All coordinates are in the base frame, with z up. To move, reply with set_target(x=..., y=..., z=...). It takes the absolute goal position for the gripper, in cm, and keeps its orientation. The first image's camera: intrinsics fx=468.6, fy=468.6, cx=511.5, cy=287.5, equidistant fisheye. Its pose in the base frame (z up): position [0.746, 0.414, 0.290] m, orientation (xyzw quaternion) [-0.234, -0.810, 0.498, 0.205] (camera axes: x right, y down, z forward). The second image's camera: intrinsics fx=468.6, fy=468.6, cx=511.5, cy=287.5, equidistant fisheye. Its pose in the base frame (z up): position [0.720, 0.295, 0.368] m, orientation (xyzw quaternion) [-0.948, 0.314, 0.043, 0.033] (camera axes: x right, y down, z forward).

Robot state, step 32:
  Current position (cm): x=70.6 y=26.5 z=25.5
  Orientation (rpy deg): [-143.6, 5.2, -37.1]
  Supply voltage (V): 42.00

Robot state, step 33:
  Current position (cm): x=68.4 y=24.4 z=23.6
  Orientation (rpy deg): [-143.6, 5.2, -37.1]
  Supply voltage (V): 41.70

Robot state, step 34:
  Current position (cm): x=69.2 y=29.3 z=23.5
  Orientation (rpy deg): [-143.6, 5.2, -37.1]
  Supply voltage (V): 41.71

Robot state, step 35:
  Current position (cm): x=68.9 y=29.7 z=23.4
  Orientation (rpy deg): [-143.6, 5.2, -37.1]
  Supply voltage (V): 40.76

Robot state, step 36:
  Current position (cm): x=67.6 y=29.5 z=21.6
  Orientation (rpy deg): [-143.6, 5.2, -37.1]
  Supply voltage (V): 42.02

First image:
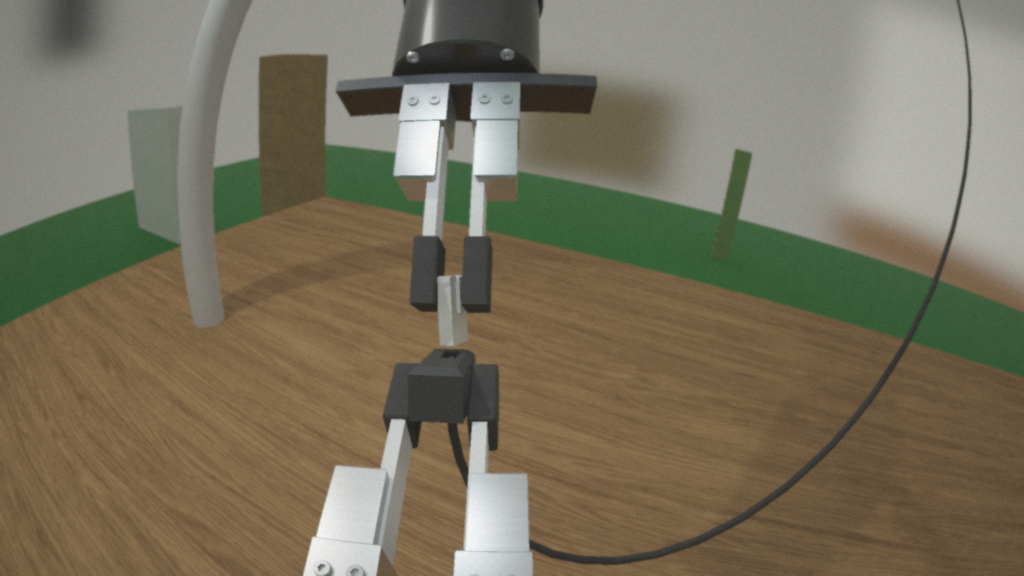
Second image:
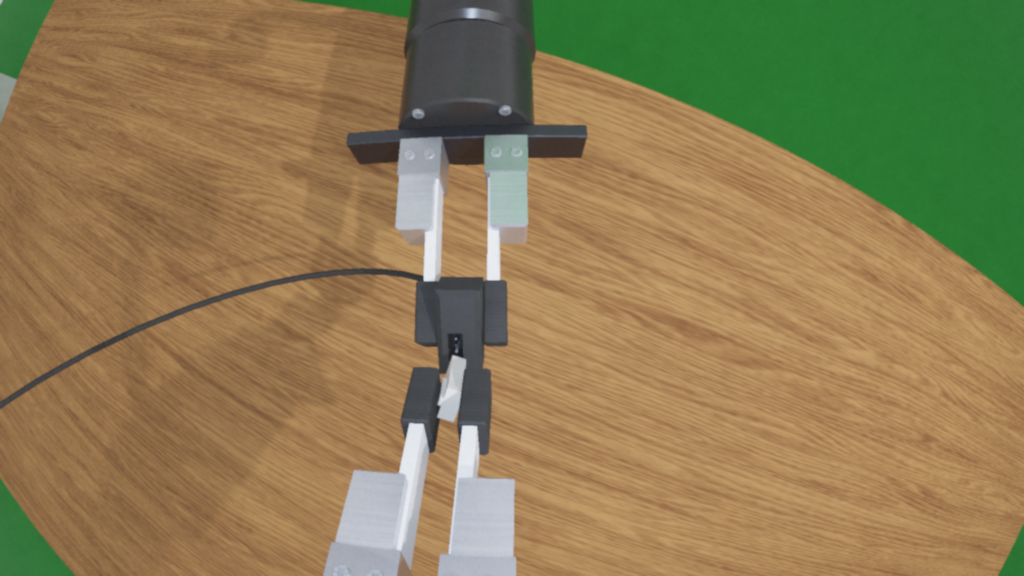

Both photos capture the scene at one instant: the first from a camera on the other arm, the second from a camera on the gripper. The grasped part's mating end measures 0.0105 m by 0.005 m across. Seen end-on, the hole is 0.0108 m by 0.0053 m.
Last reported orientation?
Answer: [-143.6, 5.2, -37.1]
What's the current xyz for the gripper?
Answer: x=67.6 y=29.5 z=21.6
